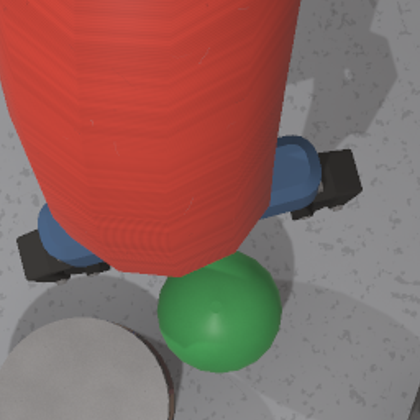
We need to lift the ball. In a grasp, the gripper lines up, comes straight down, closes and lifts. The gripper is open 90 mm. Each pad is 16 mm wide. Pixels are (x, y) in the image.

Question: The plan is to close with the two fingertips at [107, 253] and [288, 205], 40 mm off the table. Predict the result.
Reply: The fingers miss it, and close on air.
